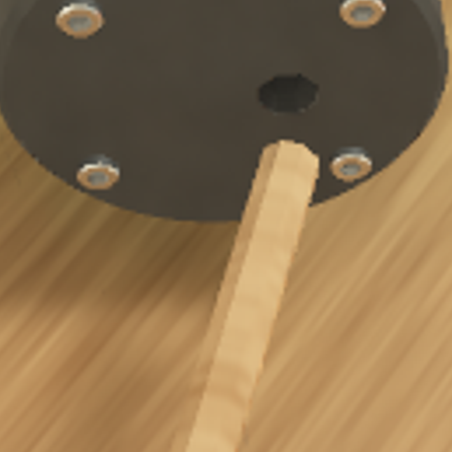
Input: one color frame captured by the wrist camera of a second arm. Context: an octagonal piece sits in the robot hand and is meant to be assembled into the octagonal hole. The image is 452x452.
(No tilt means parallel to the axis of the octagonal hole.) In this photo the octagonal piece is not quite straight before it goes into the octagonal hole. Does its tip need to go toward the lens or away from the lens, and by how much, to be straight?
Toward the lens, 2.6°
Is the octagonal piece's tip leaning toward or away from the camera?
It's leaning away from the camera.
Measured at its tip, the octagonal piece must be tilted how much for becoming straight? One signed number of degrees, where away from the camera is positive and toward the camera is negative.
-2.6°
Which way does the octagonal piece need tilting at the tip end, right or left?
Left
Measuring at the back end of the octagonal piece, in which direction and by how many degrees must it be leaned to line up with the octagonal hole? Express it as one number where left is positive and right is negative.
-16.3°
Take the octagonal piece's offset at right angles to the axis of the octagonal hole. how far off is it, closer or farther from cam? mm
farther, 4.0 mm
